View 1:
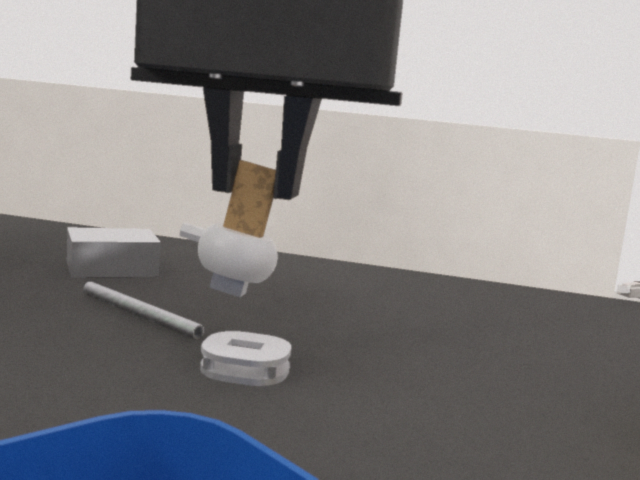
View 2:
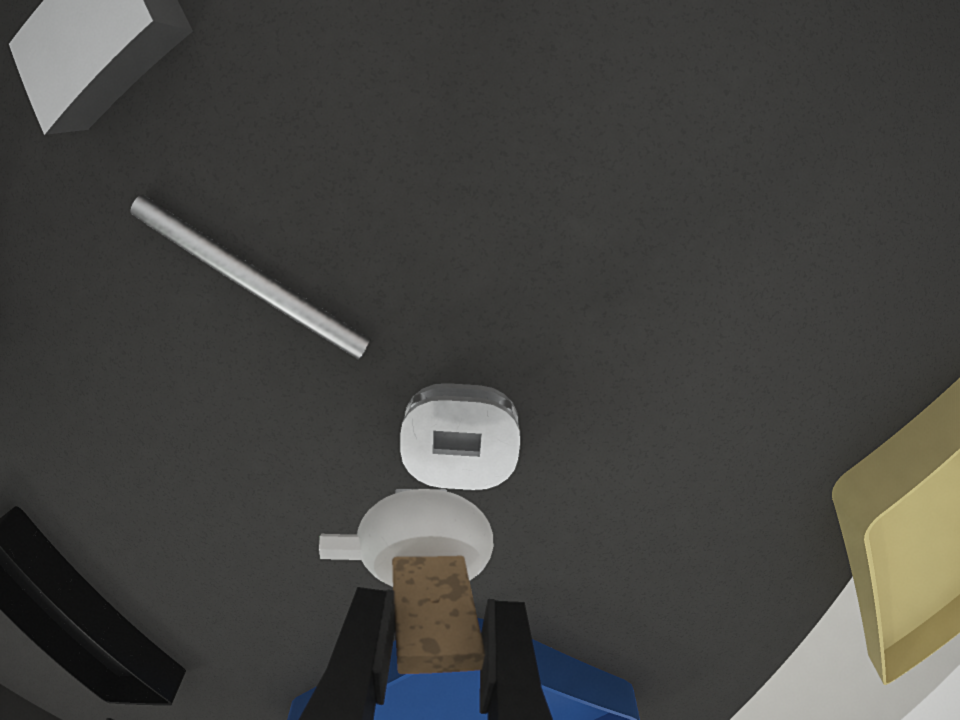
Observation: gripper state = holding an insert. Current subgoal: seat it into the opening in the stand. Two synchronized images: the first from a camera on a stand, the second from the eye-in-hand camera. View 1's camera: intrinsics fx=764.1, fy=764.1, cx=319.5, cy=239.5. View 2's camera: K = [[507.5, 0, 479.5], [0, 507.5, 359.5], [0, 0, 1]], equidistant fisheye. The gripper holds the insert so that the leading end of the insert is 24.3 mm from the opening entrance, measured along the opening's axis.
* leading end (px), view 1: [227, 291]
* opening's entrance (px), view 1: [245, 344]
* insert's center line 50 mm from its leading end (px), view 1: [256, 180]
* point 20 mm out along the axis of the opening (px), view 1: [249, 301]
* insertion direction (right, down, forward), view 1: [-0.09, 0.98, 0.20]
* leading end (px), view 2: [420, 500]
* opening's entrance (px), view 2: [456, 443]
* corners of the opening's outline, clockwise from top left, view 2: [433, 430], [481, 433], [480, 456], [432, 453]
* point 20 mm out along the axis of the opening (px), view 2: [453, 482]
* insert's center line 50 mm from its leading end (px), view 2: [437, 639]
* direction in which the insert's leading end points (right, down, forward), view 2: [-0.16, -0.36, 0.92]
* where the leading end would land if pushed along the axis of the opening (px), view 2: [428, 451]
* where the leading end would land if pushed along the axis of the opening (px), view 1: [223, 343]

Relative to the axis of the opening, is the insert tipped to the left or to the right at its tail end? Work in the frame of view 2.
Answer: right

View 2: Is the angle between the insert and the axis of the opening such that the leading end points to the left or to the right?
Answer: left

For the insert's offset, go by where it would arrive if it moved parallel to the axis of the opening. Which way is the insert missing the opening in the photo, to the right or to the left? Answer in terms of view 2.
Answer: It's missing it to the left.

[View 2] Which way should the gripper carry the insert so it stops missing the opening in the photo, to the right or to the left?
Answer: It should carry it to the right.

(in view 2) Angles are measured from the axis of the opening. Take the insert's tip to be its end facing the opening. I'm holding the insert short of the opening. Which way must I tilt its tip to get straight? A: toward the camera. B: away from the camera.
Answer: A

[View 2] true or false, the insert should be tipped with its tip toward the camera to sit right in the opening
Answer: true

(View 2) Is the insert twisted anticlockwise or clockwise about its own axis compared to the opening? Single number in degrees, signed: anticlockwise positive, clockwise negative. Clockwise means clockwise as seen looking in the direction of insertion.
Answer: -2

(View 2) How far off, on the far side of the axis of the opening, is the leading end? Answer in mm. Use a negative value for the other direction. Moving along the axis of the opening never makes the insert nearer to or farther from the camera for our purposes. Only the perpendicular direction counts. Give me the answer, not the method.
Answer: 4

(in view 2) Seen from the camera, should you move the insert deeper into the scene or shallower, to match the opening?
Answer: Shallower
